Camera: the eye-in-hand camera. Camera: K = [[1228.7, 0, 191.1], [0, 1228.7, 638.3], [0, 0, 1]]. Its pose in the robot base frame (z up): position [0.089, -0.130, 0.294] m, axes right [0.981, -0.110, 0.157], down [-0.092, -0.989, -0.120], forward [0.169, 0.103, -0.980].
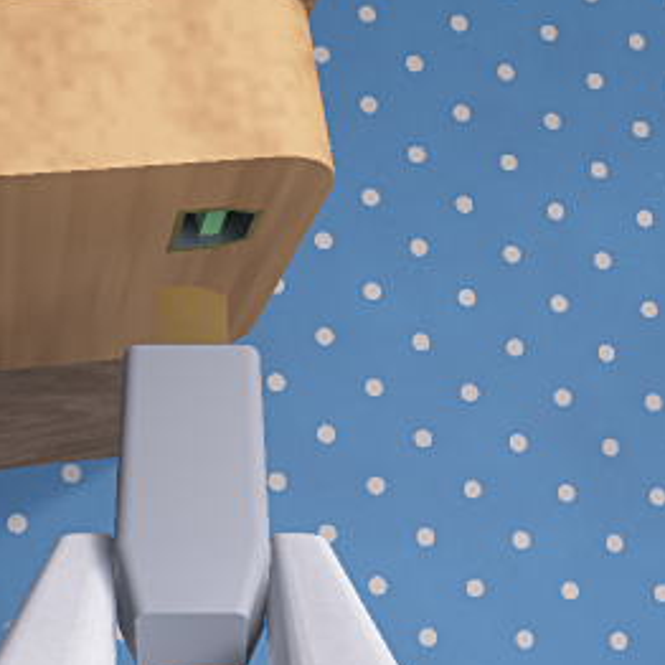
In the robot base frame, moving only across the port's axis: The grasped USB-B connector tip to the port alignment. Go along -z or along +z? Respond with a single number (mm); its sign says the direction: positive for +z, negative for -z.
-4.9
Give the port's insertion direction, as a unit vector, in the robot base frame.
[-0.04, 1.00, 0.00]
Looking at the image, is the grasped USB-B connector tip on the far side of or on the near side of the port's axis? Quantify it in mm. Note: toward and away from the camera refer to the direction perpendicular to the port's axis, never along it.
6.0 mm to the near side
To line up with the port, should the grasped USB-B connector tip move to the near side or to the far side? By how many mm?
6.0 mm to the far side
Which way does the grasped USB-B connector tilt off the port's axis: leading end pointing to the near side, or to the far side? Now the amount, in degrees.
33° to the far side
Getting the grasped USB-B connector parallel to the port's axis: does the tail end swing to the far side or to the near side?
Far side
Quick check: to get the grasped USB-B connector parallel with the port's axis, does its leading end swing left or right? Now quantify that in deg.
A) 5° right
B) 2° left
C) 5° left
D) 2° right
C
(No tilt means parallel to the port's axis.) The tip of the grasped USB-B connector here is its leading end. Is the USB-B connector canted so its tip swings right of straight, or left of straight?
Right
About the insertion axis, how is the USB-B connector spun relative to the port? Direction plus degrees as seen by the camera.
CCW 7°
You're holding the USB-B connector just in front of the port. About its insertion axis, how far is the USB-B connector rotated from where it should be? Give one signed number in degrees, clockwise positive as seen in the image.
-7°
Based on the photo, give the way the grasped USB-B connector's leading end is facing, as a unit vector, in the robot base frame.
[0.18, 0.84, -0.51]
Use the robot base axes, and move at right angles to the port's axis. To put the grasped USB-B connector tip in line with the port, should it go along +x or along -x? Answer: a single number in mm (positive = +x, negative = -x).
5.2
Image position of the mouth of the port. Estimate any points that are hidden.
[214, 228]
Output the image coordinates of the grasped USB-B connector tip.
[191, 316]
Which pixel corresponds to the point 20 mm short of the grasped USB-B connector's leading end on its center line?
[191, 447]
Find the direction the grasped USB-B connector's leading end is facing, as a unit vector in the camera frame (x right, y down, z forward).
[0.00, -0.79, 0.62]
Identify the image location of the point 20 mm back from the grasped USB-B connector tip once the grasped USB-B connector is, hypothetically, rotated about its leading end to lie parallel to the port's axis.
[220, 501]
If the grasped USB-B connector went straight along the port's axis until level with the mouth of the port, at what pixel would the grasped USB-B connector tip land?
[174, 211]
